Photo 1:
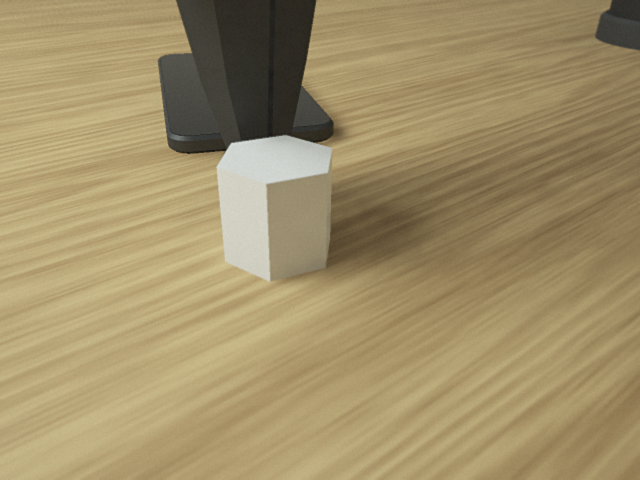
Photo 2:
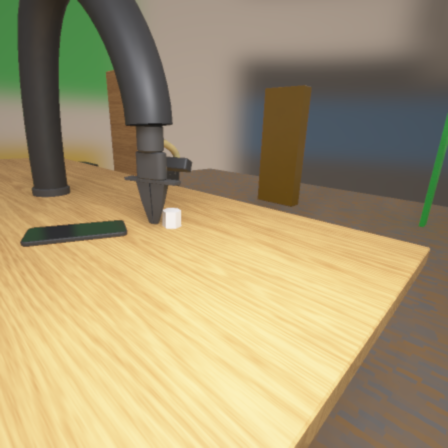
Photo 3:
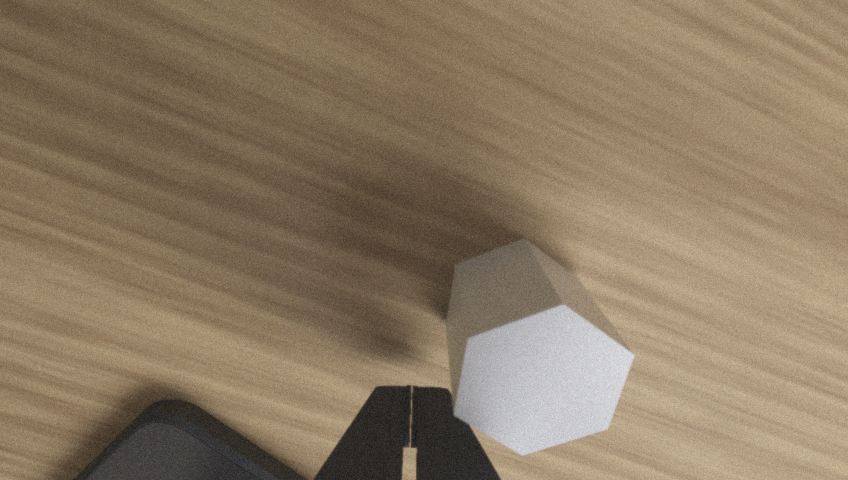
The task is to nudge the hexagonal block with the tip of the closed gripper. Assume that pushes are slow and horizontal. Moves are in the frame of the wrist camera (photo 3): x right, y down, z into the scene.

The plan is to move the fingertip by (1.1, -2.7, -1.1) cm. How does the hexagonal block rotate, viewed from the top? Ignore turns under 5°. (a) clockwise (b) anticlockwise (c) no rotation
a

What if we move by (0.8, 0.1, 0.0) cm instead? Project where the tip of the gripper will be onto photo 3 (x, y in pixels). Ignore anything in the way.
(444, 397)
